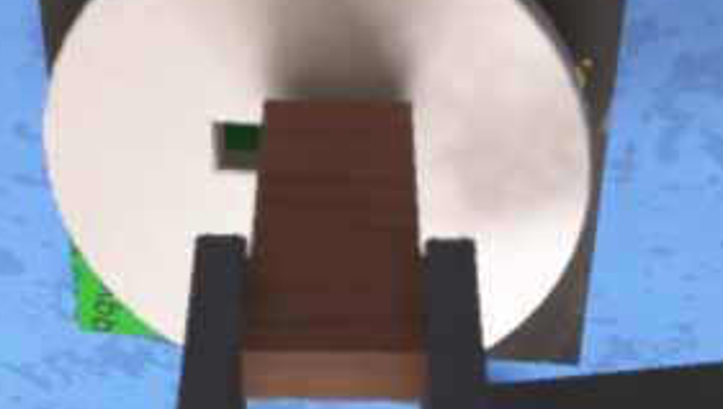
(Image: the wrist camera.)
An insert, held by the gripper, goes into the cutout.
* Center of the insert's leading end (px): (337, 123)
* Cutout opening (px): (287, 152)
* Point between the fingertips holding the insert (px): (335, 276)
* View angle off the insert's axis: 33°
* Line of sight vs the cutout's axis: 31°
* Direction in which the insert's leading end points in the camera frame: [-0.03, -0.63, 0.78]
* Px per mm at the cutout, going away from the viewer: 7.4
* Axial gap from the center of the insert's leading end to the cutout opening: 2.7 mm
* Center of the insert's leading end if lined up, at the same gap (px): (284, 163)
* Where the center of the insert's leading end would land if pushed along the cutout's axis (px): (340, 111)
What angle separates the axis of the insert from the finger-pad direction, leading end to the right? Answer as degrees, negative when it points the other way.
0
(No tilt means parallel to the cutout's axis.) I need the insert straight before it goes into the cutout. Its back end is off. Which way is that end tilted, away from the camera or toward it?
Away from the camera.
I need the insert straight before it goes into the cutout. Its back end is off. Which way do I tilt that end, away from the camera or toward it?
Toward the camera.
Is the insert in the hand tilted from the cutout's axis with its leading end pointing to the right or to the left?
Left
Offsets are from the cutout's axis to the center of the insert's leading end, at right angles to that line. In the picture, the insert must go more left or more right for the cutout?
More left
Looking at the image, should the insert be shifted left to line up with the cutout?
Yes
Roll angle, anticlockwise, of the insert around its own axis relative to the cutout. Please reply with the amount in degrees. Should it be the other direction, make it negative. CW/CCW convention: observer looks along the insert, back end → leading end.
-1
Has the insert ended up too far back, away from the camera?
No
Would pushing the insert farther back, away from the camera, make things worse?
No
